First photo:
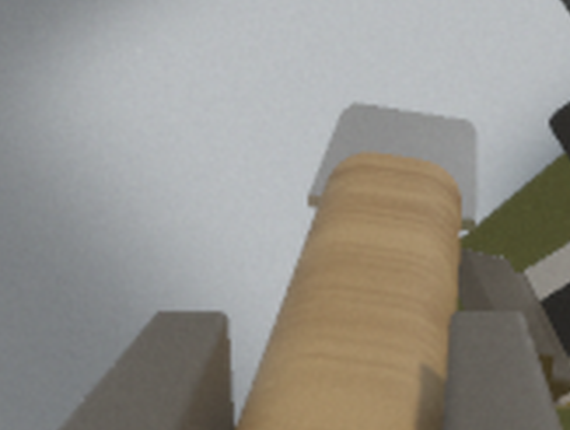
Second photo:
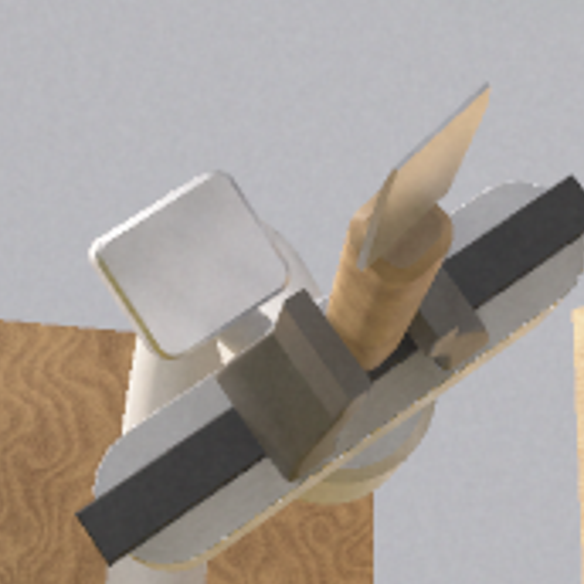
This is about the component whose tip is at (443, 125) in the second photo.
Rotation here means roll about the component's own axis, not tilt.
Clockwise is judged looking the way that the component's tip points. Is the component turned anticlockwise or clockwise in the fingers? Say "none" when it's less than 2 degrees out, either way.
Clockwise
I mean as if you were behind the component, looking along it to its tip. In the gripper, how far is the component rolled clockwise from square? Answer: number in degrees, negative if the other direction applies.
9
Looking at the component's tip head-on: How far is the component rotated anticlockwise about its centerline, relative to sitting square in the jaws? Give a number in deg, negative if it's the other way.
9
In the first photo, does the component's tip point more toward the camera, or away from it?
Away
